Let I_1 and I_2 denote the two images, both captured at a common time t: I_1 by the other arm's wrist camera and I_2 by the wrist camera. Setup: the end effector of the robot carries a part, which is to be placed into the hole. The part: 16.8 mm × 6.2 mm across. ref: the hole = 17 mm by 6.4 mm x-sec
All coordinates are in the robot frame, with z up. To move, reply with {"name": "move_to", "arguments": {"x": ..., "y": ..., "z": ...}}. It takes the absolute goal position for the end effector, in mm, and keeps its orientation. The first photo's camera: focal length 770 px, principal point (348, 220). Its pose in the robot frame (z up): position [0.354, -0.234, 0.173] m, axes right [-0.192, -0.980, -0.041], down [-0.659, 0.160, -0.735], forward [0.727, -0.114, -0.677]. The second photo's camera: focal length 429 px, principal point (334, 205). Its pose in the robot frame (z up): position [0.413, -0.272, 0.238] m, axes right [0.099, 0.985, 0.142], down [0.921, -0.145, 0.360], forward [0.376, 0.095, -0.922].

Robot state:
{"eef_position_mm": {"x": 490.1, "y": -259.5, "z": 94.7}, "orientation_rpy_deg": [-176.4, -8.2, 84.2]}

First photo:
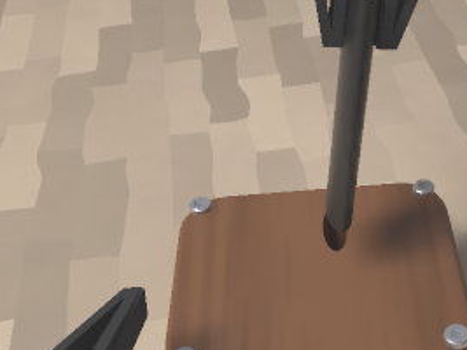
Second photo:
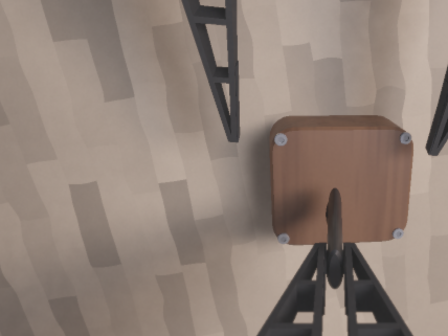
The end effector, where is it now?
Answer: {"x": 490.1, "y": -259.5, "z": 94.7}
